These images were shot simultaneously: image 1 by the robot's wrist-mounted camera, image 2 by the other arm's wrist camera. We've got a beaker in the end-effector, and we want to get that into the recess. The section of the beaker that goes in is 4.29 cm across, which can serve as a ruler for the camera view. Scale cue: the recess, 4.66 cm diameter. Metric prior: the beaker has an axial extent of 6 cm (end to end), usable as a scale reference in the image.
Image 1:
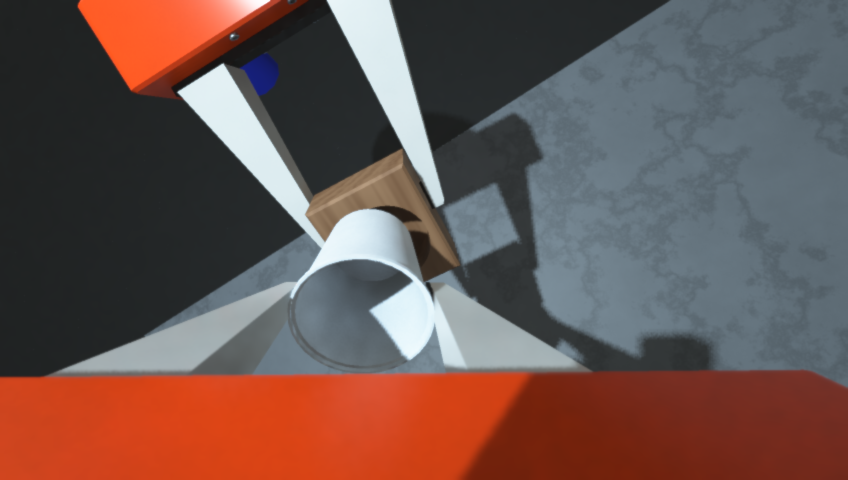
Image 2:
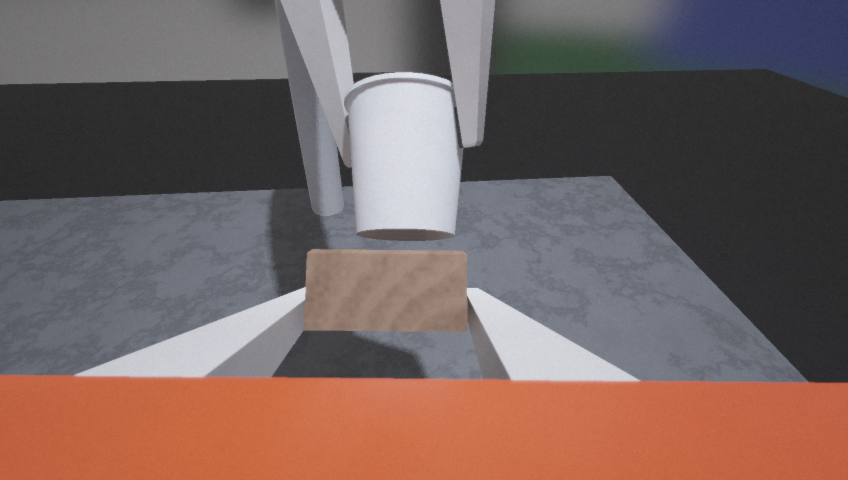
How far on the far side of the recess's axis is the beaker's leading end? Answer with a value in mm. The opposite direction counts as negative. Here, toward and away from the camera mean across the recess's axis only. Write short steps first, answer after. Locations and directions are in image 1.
Image 1: leading end at (371, 247), recess at (387, 245)
Image 2: leading end at (405, 235), recess at (393, 257)
Let g be the gap along the axis, d the offset away from image 1's camera, and s the offset to the right in image 1
s ≈ -8.8 mm
In image 1 it looks 1.5 mm out along the axis: 0.47 g + 0.88 d + 0.04 s = 1.5
In image 2 it looks 9.5 mm out along the axis: 1.0 g - 0.06 d - 0.05 s = 9.5
Solving: g = 8.9 mm, d = -2.6 mm
Answer: -2.6
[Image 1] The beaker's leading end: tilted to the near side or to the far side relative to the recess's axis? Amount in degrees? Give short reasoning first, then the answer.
Leading end at (371, 247)
50 mm back along its center line: (363, 304)
If it were straight, that would be at (363, 304)
The difference has a component of 0.0 px to the far side
At about 1.98 px/mm, that's 0.0 / 1.98 = 0.0 mm
Its rear end leans asin(0.0 / 50) = 0° that way
Answer: 0°
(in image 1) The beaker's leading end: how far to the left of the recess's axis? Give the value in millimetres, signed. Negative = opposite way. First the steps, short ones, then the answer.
Leading end at (371, 247), recess at (387, 245)
Gap along the axis ≈ 9.0 mm
Pushed straight in, it lands at (372, 239)
Its miss has a component of 16.3 px left
Scale that way ≈ 1.85 px/mm
Offset = 16.3 / 1.85 = 8.8 mm
Answer: 8.8
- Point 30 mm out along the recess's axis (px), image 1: (386, 274)
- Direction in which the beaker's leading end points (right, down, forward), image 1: [-0.06, -0.46, 0.89]
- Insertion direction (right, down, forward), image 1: [-0.06, -0.46, 0.89]
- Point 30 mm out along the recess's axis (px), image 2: (394, 192)
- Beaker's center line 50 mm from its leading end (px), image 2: (407, 125)
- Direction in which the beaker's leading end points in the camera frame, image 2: [-0.01, 0.99, -0.12]
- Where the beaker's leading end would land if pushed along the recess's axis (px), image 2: (405, 255)
